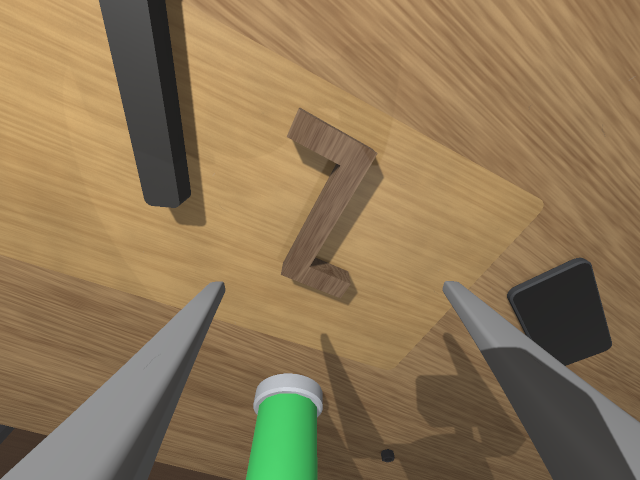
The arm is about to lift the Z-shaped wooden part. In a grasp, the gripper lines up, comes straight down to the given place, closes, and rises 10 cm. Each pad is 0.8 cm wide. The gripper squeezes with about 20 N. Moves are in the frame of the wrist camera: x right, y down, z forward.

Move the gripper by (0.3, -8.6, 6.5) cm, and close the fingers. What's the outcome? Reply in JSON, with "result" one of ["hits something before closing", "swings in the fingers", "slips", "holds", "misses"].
{"result": "holds"}

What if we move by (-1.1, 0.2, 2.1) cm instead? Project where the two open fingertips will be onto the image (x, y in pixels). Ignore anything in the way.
(219, 283) and (408, 282)

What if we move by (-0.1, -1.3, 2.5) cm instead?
(239, 256) and (422, 256)

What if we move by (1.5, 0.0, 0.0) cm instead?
(255, 286) and (473, 285)

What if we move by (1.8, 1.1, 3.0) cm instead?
(273, 296) and (450, 296)

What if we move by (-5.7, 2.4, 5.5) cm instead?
(171, 306) and (325, 305)

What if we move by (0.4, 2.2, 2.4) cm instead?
(247, 316) and (430, 316)

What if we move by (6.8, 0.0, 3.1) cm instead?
(354, 277) and (528, 276)

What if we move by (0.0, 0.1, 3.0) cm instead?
(242, 279) and (420, 279)
